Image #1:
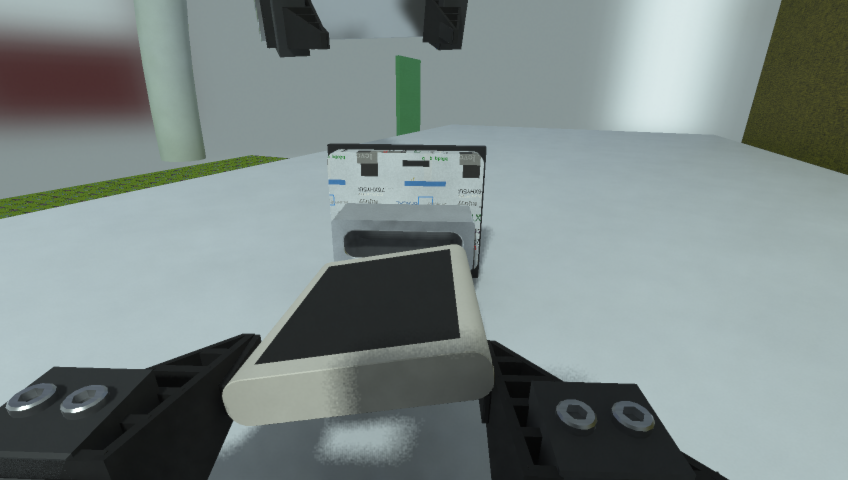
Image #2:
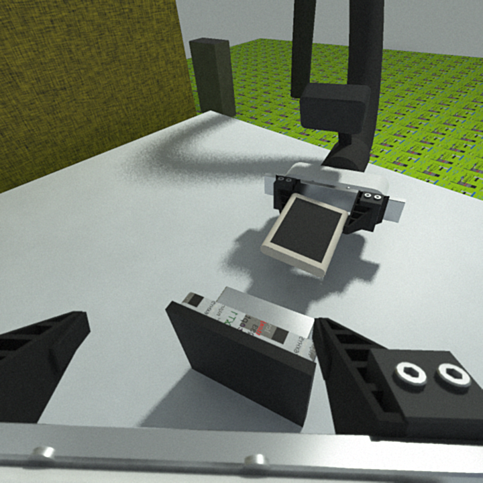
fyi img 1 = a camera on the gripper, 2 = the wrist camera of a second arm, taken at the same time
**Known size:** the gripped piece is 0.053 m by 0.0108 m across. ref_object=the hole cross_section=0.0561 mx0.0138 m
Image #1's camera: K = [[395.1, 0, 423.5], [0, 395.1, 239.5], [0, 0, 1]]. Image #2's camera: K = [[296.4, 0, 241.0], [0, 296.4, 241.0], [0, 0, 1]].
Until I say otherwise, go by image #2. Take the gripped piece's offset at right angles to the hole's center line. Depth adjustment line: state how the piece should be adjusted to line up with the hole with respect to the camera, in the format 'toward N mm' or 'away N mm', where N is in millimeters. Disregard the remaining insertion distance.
away 8.0 mm
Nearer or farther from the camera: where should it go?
farther
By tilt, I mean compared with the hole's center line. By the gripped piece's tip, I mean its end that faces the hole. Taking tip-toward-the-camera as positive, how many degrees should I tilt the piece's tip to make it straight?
4 degrees
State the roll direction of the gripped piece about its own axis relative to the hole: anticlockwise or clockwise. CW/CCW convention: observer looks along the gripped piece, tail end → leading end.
anticlockwise
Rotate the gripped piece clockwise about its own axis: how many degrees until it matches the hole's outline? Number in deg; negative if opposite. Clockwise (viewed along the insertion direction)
10
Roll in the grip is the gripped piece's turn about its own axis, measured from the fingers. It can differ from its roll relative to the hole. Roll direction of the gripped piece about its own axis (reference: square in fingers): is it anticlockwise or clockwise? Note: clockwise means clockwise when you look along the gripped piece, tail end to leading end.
anticlockwise
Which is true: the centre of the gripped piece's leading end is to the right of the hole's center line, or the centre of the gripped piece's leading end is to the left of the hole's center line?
left
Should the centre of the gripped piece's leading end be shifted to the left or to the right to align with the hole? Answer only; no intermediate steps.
right
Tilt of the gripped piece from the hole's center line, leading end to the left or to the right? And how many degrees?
1 degree right
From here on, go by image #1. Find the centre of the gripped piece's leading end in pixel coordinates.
x=393, y=267
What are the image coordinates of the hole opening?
x=402, y=245
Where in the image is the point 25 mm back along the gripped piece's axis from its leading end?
x=384, y=296
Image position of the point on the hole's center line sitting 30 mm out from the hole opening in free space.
x=396, y=272
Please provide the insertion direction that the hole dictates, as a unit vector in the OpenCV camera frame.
[0.03, -0.35, 0.94]
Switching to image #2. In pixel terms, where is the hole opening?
x=268, y=311
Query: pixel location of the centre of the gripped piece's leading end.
x=291, y=261
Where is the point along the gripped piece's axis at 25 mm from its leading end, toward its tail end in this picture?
x=302, y=239
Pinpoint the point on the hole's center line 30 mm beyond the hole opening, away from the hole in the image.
x=284, y=281
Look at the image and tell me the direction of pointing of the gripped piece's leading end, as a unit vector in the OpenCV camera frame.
[-0.46, 0.68, -0.57]
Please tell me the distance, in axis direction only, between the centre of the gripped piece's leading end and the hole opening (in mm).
43.9
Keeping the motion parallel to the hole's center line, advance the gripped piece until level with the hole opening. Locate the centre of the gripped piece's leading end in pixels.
x=268, y=304
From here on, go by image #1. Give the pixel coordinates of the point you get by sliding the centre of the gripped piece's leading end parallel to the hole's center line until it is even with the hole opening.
x=402, y=228
